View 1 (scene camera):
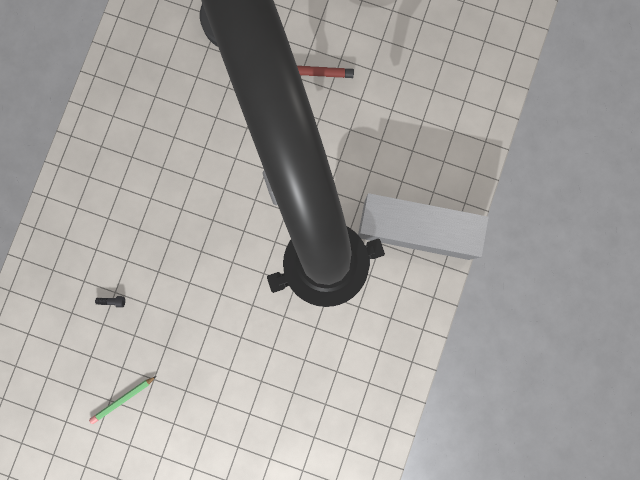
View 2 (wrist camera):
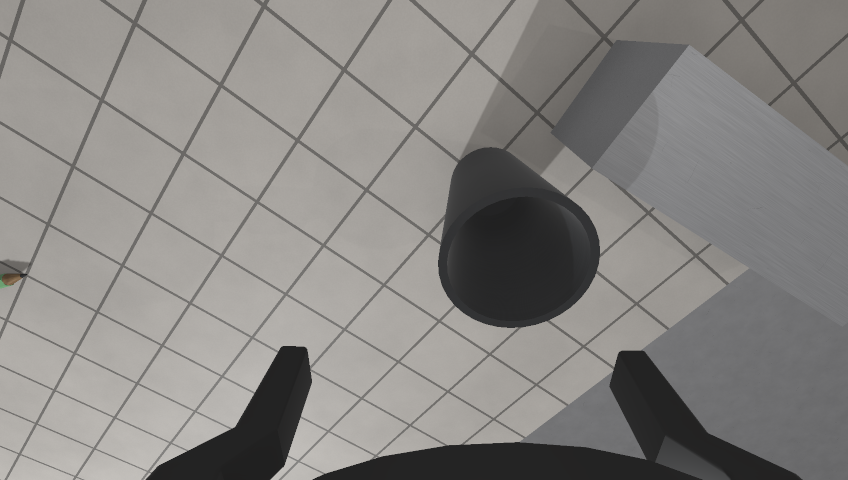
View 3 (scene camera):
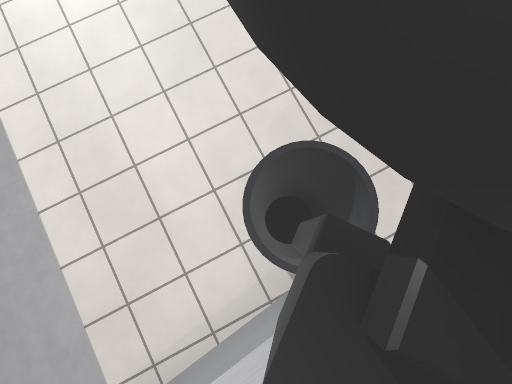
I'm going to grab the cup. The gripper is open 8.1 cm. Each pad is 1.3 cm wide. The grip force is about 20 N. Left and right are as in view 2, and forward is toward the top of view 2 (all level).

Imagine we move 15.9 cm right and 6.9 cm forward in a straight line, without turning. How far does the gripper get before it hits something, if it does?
All the way
